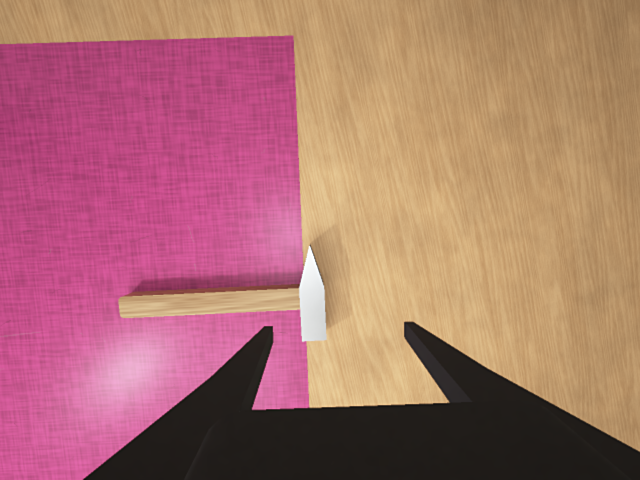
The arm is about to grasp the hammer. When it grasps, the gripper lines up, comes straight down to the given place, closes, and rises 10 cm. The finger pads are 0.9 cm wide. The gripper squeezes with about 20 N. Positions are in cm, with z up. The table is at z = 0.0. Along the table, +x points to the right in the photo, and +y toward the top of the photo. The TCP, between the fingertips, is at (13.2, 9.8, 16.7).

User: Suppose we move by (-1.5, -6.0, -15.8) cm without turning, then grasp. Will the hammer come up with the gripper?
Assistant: Yes.

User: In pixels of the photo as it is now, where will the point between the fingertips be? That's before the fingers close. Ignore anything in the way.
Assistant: (312, 326)

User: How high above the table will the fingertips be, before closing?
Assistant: 0.9 cm

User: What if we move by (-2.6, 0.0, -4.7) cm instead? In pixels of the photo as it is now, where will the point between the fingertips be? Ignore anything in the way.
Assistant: (294, 302)

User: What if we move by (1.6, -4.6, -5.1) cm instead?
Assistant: (356, 366)

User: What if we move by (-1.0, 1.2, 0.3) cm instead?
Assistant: (318, 309)

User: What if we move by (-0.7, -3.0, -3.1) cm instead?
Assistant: (324, 358)

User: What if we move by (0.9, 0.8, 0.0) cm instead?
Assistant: (356, 316)

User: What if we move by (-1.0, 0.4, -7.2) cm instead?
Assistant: (317, 287)

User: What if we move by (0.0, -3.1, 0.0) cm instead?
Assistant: (338, 389)

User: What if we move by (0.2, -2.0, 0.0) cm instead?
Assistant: (343, 368)
